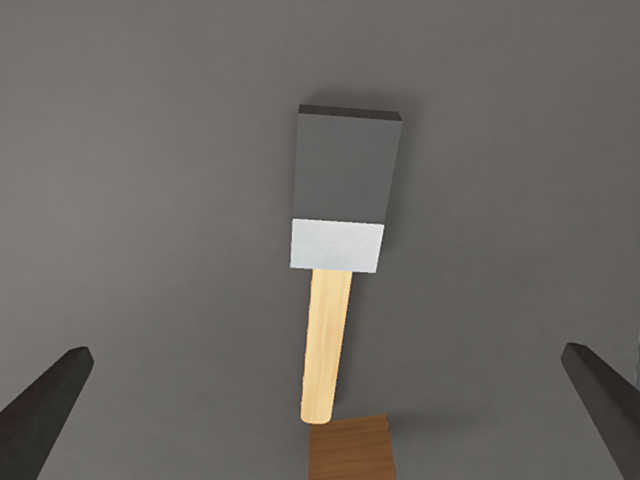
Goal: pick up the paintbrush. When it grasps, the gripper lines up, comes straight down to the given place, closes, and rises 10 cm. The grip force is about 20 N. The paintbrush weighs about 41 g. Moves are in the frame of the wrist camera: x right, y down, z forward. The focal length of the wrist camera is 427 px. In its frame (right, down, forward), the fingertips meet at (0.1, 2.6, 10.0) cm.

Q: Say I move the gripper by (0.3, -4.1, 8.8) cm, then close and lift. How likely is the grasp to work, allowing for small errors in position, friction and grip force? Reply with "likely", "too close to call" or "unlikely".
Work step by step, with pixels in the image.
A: Open fingertips: (205, 207) and (455, 204)
Their height above the table: 0.6 cm
Way in: clear.
The fingers overlap it by 0.7 cm from their tips.
Width at the pads: 3.9 cm
Once gripped, the pads press on it head-on.
Weight: about 41 g
Center of mass: (331, 273), 3.6 cm horizontally from the middle of where it's gripped
The pads can hold that.
Answer: likely

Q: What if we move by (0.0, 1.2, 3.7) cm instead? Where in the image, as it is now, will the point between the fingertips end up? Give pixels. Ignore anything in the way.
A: (324, 361)

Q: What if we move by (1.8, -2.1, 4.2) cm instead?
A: (378, 255)

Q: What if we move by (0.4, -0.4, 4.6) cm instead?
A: (337, 304)

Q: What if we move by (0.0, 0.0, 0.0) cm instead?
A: (325, 352)

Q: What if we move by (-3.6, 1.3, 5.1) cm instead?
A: (221, 351)

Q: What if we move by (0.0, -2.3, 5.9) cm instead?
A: (323, 250)
